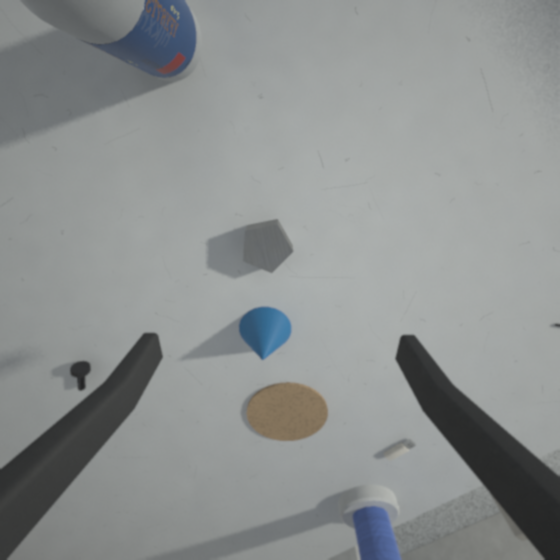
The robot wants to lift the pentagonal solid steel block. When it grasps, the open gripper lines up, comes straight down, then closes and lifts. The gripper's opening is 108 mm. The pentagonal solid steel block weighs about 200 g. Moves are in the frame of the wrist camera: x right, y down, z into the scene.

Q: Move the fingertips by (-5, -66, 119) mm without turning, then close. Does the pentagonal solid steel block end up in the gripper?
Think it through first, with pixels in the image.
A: Open fingertips: (211, 238) and (335, 239)
Their height above the table: 15 mm
Way in: clear.
The fingers overlap it by 4 mm from their tips.
Width at the pads: 40 mm
Once gripped, the pads press on it about 20° from head-on.
Weight: about 200 g
Center of mass: (266, 245), 8 mm horizontally from the middle of where it's gripped
The pads can hold that.
Answer: Yes.
